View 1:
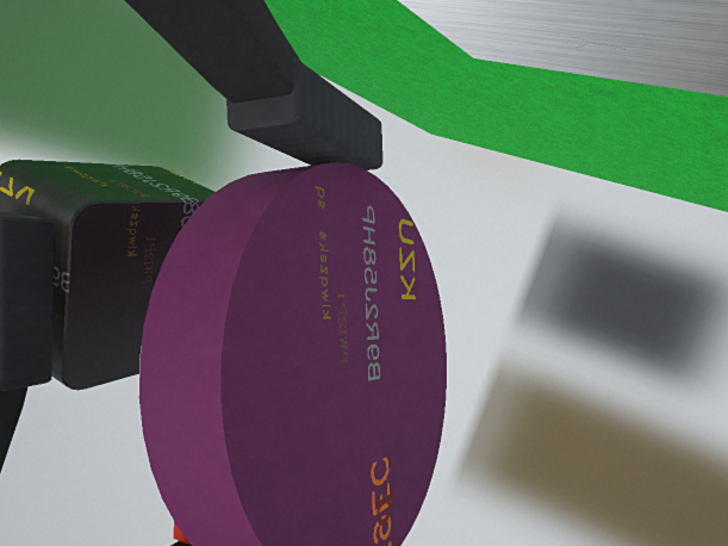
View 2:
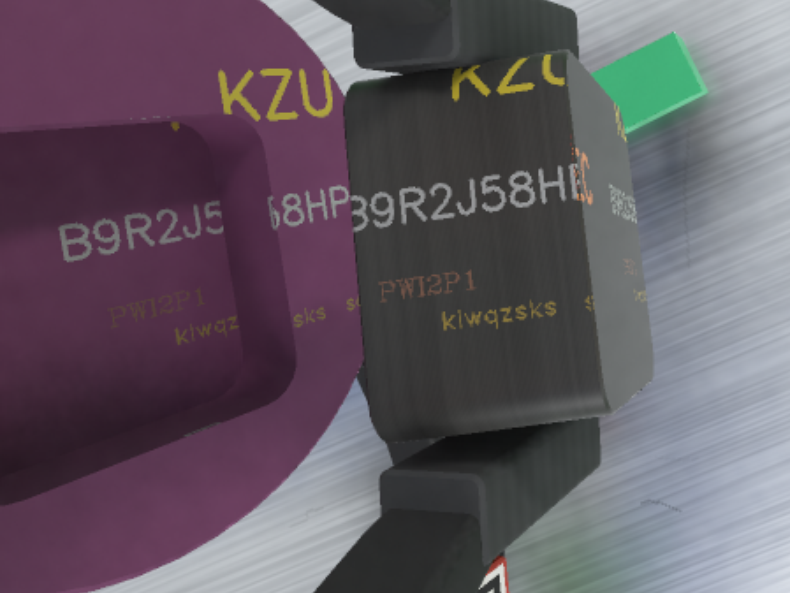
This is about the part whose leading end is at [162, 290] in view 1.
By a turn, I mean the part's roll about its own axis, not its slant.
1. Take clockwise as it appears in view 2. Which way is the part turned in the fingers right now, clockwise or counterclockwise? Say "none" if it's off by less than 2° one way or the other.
Clockwise
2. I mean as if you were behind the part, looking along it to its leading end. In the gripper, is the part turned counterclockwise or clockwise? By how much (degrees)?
Clockwise, 8°
